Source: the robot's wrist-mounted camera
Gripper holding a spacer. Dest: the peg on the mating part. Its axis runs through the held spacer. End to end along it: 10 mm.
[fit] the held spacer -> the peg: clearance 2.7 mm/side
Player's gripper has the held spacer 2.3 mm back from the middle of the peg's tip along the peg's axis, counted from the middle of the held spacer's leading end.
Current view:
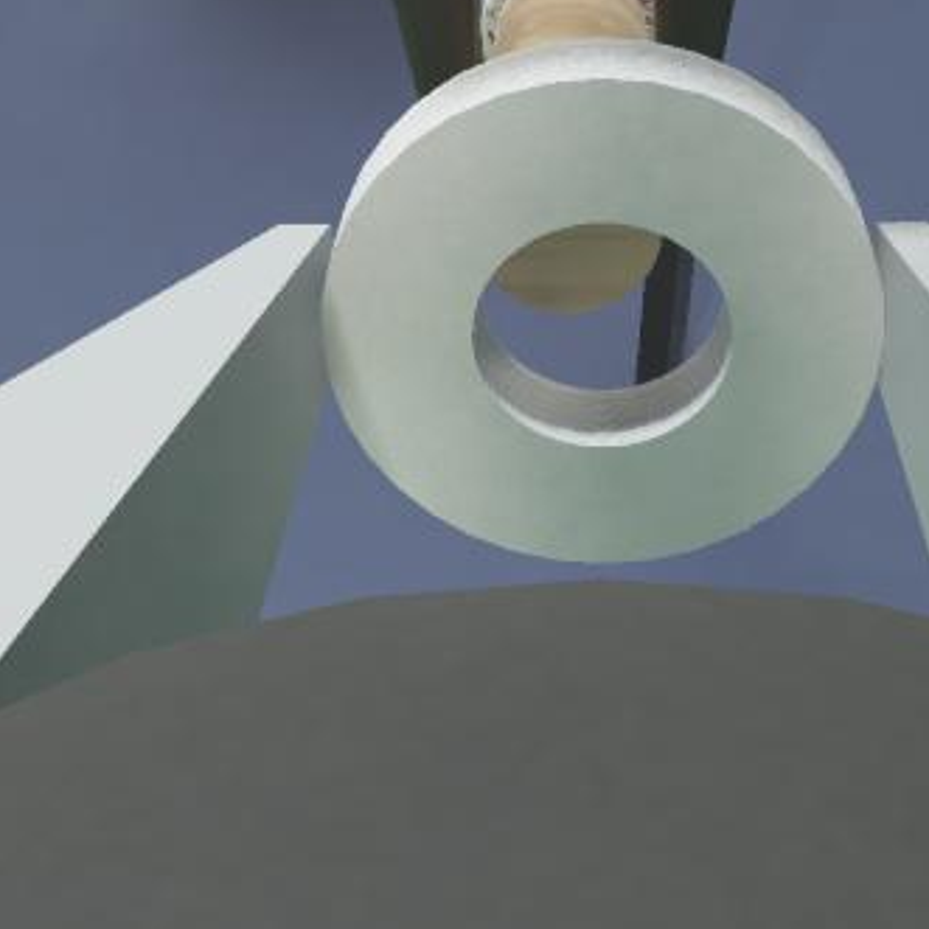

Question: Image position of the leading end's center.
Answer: (602, 285)

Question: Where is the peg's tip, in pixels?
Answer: (566, 232)

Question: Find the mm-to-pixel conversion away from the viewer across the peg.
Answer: 9.1

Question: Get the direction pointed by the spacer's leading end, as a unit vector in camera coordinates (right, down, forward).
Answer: [0.01, -0.44, 0.90]

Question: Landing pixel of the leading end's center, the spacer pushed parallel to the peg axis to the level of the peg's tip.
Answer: (601, 273)

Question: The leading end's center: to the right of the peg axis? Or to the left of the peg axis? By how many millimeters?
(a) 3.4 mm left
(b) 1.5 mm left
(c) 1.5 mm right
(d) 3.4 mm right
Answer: d

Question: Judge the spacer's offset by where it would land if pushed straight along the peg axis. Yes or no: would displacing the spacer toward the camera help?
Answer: Yes

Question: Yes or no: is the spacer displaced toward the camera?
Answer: No

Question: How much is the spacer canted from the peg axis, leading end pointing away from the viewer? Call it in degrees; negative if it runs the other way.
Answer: 2
